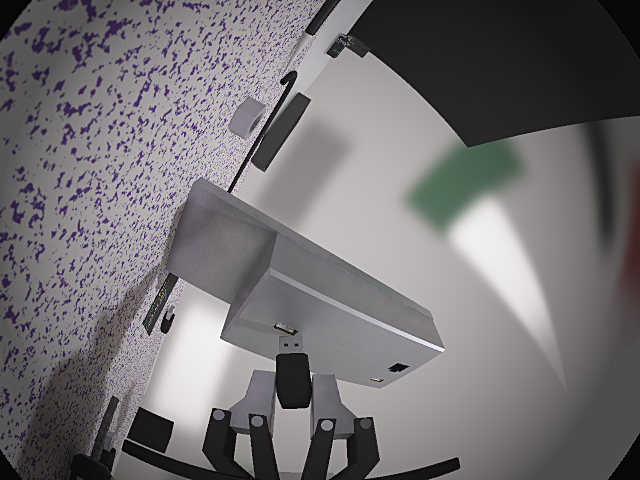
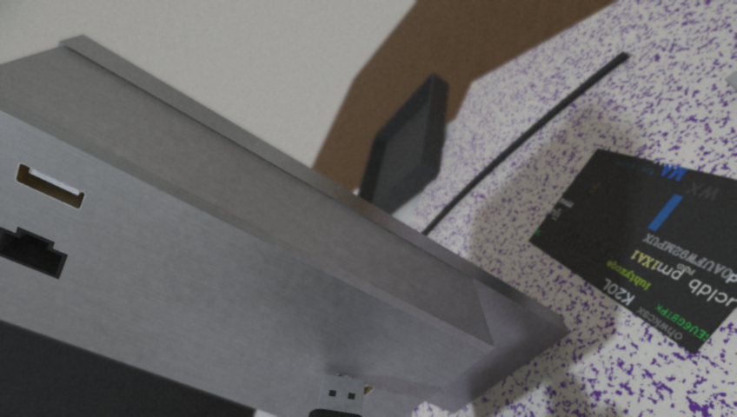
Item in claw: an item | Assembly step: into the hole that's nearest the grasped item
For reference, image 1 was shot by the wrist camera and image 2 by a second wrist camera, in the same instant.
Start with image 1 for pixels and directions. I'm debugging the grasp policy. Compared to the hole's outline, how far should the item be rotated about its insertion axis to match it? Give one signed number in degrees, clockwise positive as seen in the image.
30°
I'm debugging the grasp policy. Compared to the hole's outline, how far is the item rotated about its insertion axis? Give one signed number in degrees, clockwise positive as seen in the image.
-30°
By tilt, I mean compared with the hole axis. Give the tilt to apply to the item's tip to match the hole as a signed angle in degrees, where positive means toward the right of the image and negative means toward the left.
+6°
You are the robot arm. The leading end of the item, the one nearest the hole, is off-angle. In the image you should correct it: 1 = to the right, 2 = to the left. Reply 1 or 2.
1
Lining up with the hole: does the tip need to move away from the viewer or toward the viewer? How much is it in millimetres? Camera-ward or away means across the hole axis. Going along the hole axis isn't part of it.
4.6 mm toward
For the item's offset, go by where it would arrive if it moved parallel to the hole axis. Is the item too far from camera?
Yes
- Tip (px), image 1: [290, 338]
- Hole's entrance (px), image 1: [285, 329]
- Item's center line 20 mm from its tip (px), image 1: [292, 372]
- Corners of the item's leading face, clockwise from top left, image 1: [278, 335], [302, 335], [301, 340], [279, 340]
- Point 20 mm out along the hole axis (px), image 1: [282, 363]
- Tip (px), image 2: [344, 381]
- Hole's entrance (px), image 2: [352, 384]
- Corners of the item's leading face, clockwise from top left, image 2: [324, 373], [365, 379], [364, 388], [324, 382]
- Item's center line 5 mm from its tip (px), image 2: [342, 397]
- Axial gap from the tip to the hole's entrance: 2.1 mm
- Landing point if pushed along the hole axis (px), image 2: [345, 374]
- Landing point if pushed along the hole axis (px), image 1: [290, 334]
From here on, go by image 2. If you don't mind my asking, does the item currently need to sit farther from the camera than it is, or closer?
farther
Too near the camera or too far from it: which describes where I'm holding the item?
Too near the camera.
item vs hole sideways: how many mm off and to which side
2.5 mm, left
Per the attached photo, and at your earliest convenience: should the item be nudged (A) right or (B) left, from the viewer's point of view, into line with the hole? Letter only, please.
A
